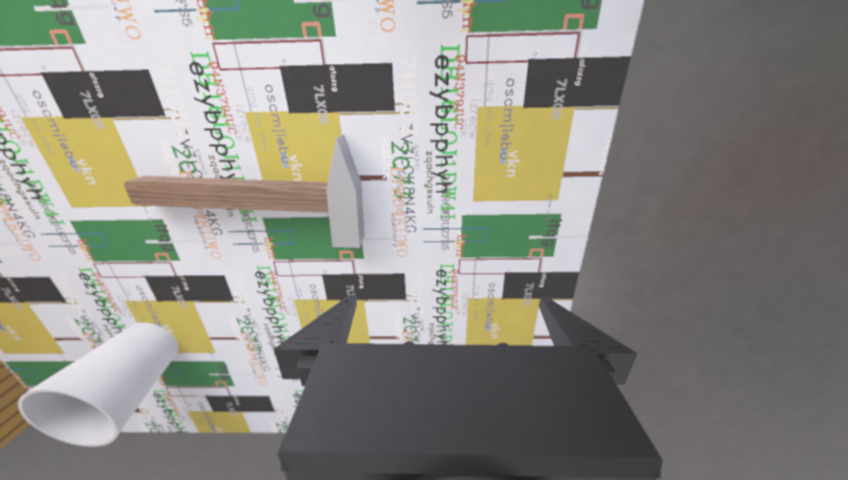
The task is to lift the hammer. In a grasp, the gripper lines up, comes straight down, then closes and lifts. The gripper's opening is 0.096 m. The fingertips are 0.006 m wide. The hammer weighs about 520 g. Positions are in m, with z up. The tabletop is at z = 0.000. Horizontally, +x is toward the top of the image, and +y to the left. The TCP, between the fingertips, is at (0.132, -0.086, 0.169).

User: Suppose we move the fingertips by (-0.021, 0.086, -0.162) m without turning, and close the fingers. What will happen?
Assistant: It's held firmly, and lifts cleanly.

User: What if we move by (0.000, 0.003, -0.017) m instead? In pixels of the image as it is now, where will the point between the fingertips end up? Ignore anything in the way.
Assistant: (440, 282)

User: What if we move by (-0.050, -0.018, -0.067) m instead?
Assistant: (463, 299)

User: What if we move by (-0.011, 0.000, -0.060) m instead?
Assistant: (442, 260)

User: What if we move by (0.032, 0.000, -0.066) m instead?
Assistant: (443, 201)
